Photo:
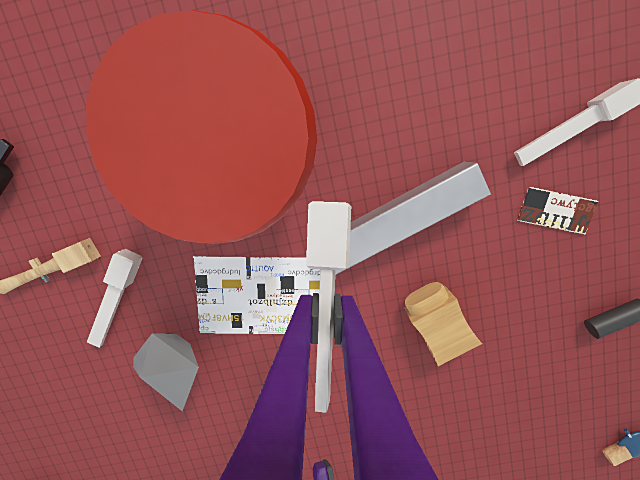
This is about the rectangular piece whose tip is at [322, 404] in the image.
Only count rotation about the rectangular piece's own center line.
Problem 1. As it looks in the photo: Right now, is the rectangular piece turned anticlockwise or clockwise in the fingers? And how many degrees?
9° clockwise
